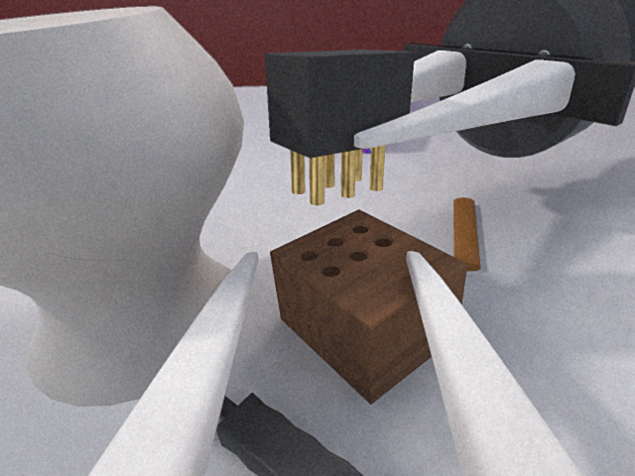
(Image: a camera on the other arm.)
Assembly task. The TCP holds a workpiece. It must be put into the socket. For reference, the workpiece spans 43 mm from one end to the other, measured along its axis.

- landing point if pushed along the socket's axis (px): (340, 234)
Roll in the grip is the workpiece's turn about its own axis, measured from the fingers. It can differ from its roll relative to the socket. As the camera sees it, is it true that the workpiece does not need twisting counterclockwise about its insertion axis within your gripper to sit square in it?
No
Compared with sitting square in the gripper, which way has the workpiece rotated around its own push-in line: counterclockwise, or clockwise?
It has rotated clockwise, by 6 degrees.
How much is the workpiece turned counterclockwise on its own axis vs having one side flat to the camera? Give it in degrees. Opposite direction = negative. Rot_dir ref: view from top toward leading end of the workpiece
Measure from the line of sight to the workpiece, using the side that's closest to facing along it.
35
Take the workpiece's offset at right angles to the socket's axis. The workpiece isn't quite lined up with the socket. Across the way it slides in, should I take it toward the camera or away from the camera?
toward
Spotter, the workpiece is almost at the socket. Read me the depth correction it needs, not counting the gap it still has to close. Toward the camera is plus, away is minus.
+8.5 mm
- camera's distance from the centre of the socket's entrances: 14.6 cm
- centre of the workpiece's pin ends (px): (337, 190)
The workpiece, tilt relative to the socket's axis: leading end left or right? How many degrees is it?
4° left
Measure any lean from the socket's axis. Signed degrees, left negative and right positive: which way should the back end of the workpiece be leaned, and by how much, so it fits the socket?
-4°
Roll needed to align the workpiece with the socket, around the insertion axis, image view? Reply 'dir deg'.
ccw 5
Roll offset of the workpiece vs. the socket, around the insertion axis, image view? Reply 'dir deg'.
cw 5
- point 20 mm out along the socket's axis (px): (344, 196)
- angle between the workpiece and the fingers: 84°
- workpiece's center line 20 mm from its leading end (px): (338, 131)
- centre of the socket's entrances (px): (346, 247)
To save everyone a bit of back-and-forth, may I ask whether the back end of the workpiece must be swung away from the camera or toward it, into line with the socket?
Toward
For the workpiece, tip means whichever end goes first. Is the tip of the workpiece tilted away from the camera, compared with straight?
No
